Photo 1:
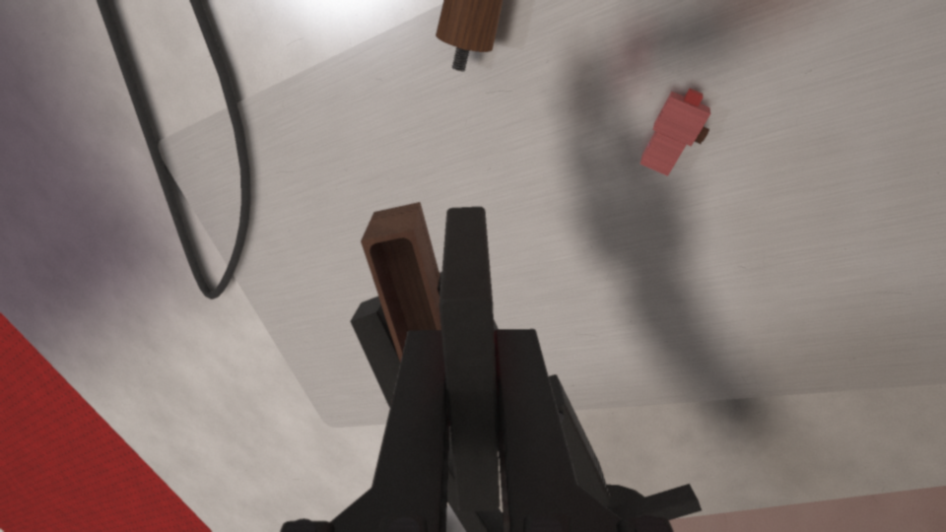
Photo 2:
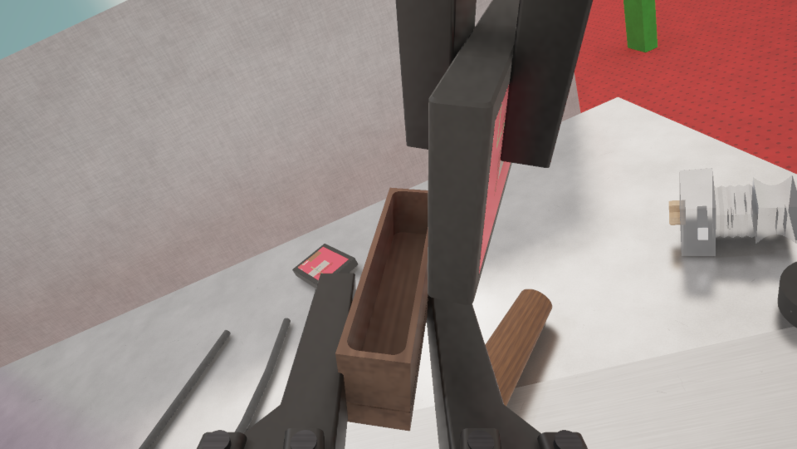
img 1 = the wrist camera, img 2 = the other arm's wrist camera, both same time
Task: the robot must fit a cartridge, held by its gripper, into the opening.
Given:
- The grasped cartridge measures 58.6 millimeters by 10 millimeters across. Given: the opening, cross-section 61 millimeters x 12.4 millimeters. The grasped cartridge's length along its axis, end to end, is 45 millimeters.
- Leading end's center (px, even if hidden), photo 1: (471, 303)
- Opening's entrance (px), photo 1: (416, 332)
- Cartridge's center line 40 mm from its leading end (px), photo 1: (472, 402)
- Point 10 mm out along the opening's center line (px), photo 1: (413, 350)
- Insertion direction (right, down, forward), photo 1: [0.00, -0.43, 0.90]
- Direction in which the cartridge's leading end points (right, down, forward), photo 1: [0.00, -0.48, 0.88]
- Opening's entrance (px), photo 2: (397, 255)
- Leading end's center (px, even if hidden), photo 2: (476, 218)
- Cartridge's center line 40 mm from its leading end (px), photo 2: (490, 62)
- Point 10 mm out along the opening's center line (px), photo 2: (397, 224)
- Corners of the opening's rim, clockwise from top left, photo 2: (393, 190), (433, 193), (404, 356), (344, 348)
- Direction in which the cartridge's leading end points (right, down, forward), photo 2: [0.05, 0.76, 0.64]
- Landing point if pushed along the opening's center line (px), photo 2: (474, 239)
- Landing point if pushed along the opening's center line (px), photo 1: (470, 292)

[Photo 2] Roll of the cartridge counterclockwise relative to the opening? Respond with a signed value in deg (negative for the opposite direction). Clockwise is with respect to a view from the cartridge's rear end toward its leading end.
-10

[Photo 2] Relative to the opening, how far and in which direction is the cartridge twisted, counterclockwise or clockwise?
It's twisted 10° clockwise.

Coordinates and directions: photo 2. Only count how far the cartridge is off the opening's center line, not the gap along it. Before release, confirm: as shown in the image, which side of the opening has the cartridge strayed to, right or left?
Right

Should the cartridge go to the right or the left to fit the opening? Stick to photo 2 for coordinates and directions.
It should go to the left.

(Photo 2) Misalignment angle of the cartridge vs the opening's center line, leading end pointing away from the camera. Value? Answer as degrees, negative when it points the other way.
+3

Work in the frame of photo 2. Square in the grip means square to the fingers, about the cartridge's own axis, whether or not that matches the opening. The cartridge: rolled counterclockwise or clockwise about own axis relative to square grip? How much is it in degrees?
Counterclockwise, 2°

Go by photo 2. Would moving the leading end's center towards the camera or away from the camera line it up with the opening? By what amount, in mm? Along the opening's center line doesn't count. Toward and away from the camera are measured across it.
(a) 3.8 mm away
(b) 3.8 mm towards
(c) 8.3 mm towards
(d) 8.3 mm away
c

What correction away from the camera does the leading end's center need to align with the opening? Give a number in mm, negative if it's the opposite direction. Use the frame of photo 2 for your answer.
-8.3

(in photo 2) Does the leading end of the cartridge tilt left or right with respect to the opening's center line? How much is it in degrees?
Right, 1°

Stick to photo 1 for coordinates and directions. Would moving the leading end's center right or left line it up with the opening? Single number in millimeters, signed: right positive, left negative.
-15.2
